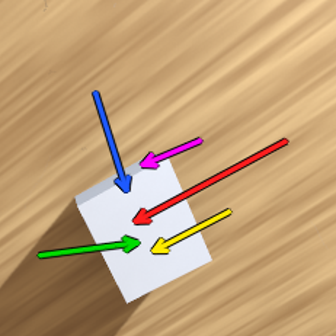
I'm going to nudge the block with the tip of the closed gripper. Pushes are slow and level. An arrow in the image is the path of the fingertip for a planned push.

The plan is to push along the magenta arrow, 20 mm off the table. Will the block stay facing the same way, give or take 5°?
No
